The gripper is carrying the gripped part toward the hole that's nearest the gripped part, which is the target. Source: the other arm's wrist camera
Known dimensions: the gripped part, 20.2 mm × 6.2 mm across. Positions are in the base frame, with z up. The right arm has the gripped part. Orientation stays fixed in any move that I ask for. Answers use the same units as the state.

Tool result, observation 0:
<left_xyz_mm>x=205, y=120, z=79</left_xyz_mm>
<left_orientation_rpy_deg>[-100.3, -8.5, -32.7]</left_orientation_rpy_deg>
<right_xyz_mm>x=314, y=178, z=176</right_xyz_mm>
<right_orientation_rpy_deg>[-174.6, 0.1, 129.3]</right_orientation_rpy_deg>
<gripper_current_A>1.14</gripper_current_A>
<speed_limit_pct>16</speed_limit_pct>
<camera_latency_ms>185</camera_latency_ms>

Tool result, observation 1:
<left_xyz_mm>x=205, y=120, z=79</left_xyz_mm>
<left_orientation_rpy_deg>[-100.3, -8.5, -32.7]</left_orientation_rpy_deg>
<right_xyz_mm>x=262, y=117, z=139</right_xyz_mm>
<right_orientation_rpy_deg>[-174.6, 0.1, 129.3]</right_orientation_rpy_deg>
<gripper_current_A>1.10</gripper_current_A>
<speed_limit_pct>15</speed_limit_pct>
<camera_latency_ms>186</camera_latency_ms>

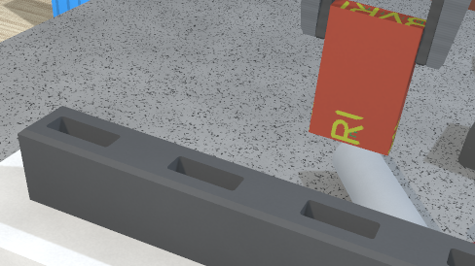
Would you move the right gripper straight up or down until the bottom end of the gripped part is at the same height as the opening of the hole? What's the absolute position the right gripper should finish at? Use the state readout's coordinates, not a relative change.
x=262, y=117, z=111

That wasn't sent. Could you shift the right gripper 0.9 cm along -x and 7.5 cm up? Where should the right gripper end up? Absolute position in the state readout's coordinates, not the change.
x=253, y=117, z=214

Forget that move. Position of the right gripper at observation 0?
x=314, y=178, z=176

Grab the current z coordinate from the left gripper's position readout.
79 mm
